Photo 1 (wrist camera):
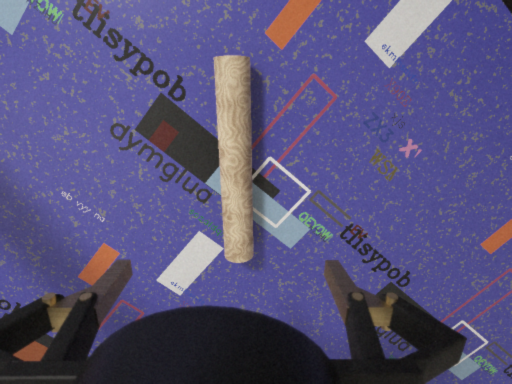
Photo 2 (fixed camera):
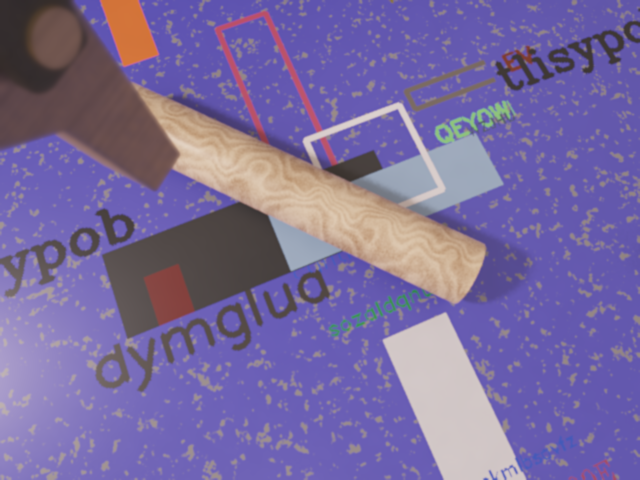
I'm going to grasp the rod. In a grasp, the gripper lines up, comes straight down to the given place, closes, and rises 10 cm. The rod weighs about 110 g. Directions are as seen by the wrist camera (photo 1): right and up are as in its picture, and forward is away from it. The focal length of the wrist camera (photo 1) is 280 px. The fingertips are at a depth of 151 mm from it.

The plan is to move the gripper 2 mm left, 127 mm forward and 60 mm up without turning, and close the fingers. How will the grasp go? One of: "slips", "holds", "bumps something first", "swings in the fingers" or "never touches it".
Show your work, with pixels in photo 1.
Open fingertips: (186, 172) and (291, 173)
Their height above the table: 31 mm
Way in: clear.
The fingers overlap it by 2 mm from their tips.
They meet a corner or a slope.
That's too steep for friction to hold.
Answer: slips

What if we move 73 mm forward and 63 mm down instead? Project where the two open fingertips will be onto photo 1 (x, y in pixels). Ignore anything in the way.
(172, 321) and (302, 320)

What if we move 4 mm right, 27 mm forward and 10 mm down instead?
(157, 271) and (320, 271)

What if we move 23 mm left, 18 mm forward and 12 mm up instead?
(105, 240) and (278, 240)

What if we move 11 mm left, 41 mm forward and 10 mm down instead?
(142, 266) and (294, 266)

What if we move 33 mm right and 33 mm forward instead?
(204, 253) and (361, 254)

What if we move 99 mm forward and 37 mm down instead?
(181, 278) and (297, 278)

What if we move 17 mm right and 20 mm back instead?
(149, 279) and (370, 279)
